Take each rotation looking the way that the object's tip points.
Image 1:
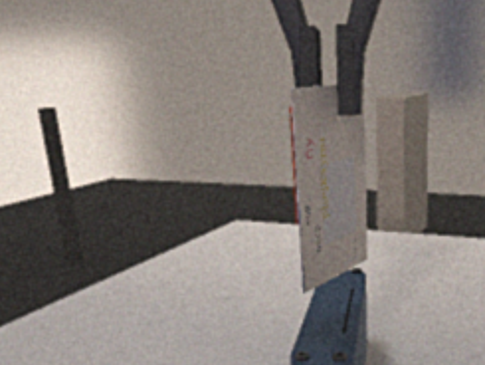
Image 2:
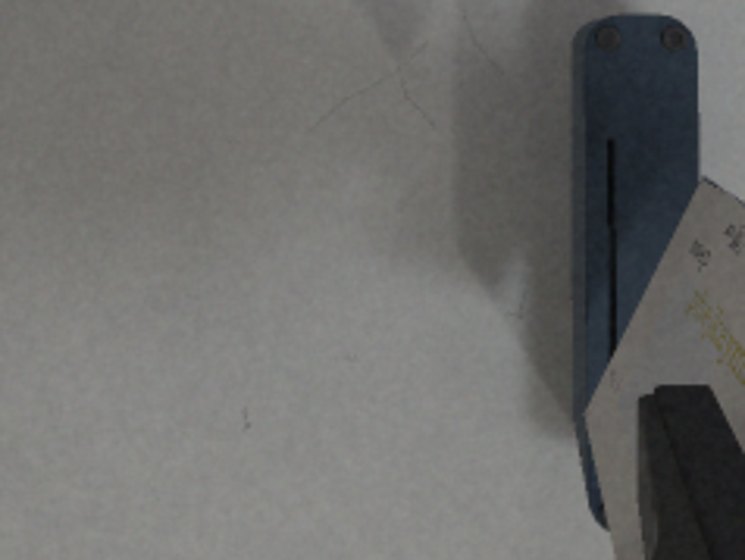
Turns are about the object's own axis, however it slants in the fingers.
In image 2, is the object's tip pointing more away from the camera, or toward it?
Away

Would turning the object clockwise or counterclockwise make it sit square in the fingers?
Counterclockwise
